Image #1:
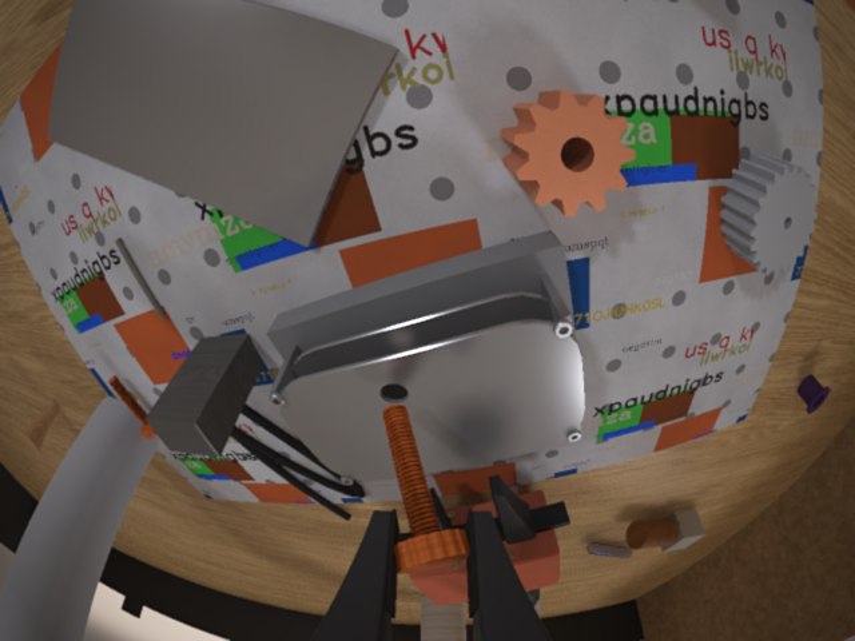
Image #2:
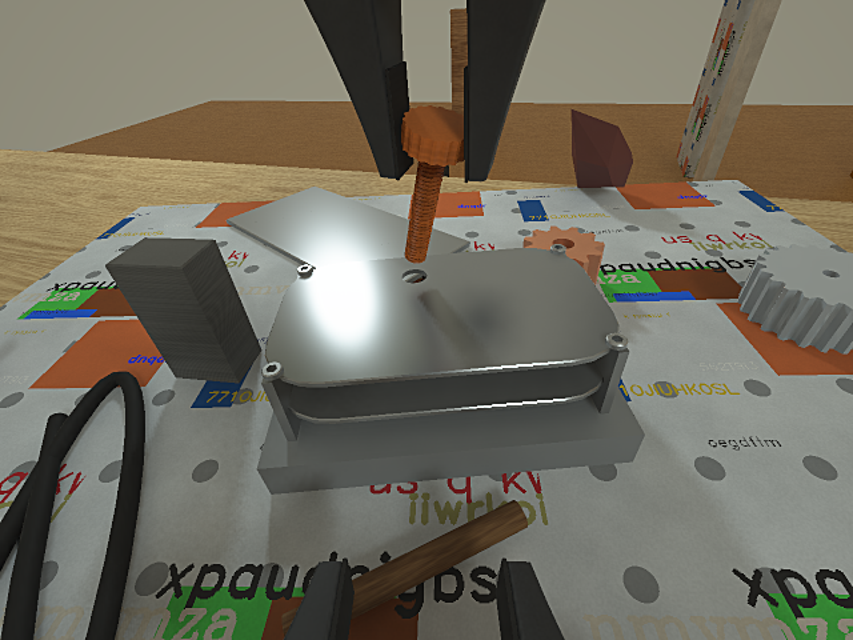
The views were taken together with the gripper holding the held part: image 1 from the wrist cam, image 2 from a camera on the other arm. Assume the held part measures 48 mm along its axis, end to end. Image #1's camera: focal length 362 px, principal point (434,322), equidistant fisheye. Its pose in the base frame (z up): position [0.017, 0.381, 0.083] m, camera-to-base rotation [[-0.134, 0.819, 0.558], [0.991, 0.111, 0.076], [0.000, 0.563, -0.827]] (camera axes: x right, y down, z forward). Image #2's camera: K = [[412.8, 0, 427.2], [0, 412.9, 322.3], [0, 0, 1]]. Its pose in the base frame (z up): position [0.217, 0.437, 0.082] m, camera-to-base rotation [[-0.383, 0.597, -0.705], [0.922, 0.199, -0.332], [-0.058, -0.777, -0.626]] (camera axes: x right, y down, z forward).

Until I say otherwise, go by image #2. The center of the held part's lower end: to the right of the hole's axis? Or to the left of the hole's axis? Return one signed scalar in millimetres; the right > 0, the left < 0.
+1.0
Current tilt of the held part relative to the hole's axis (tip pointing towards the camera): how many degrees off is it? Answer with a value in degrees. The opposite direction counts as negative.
-14
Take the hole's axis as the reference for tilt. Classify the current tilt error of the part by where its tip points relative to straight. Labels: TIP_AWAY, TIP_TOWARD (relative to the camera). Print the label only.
TIP_AWAY
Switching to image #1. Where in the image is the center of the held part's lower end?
(394,410)
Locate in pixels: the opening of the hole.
(394,393)
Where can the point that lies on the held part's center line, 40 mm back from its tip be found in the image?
(427,535)
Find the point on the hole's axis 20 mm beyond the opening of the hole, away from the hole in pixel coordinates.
(388,442)
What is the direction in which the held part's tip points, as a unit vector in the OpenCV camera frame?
[-0.26, -0.67, 0.69]
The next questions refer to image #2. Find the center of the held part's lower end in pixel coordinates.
(415,256)
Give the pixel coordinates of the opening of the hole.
(414,276)
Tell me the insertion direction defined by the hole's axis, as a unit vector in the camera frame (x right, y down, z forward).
[0.06, 0.78, 0.63]
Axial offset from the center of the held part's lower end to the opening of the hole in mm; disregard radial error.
8.0 mm
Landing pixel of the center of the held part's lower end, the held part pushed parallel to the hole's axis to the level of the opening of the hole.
(416,275)
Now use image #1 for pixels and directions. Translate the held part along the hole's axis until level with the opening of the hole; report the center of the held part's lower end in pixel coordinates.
(396,392)
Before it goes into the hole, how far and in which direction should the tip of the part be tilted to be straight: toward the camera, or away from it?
7° away from the camera
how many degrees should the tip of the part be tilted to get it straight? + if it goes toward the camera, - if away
-7°
